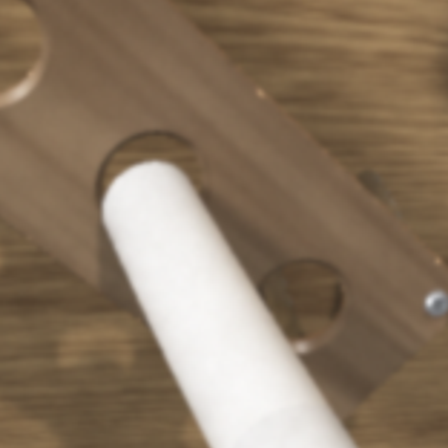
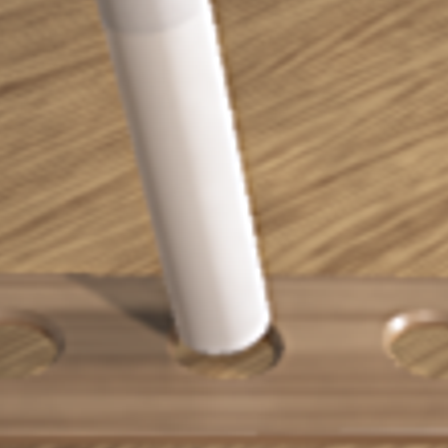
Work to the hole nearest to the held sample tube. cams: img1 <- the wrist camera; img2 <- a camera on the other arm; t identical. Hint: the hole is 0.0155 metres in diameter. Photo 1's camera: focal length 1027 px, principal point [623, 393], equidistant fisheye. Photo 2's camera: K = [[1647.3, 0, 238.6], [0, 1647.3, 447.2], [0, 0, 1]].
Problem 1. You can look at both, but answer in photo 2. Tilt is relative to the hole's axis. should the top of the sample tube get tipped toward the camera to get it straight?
no
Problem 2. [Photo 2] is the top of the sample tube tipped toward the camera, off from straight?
yes
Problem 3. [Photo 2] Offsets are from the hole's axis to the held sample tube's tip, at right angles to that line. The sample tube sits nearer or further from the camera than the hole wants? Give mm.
Further, 1.9 mm.
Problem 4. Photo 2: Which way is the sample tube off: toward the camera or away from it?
Away from the camera, 1.9 mm.
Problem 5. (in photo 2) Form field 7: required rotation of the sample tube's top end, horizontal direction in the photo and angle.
Right, 12.0°
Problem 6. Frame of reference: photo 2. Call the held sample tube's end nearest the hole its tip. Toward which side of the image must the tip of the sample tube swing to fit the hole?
Left
